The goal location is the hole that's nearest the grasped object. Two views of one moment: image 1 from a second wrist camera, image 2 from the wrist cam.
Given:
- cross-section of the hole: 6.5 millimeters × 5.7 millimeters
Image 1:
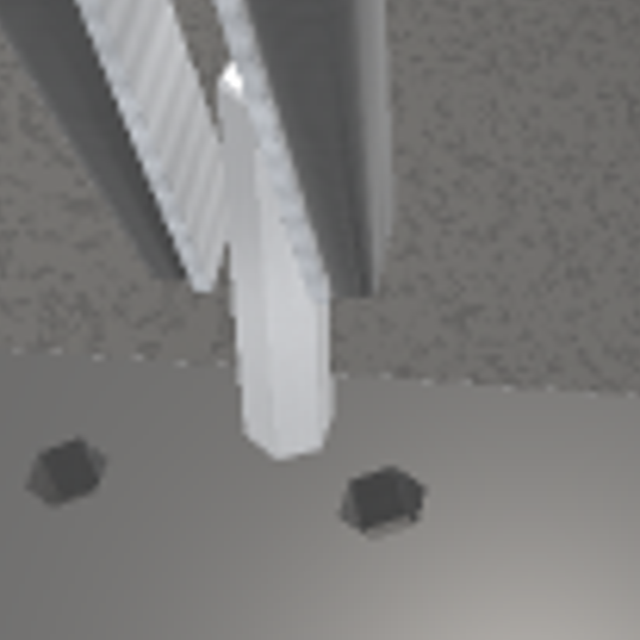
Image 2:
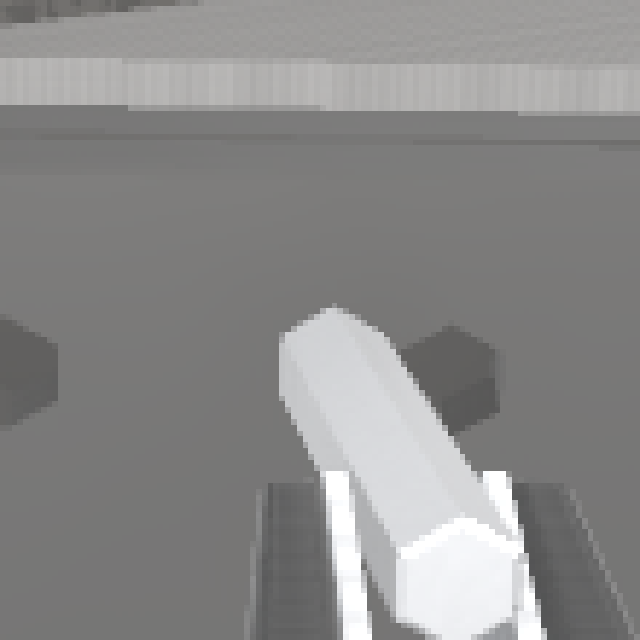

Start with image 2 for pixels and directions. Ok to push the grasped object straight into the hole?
Not yet. Swing the grasped object's tail end 8.5° left, pivoting on its leading end. Shift the grasped object 6 mm right and 4 mm farther from the camera. Then slide it straight in.
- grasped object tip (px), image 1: (289, 428)
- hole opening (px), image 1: (382, 502)
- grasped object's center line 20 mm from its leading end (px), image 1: (276, 221)
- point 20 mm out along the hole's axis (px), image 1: (333, 306)
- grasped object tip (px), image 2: (330, 360)
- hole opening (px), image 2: (449, 381)
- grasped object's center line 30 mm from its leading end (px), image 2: (450, 569)
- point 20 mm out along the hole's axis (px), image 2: (476, 519)
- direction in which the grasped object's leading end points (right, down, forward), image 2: [-0.09, -0.31, 0.95]
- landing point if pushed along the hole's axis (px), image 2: (327, 335)
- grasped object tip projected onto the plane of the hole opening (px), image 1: (300, 466)
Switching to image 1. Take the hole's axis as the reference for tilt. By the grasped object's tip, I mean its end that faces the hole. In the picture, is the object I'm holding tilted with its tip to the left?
Yes
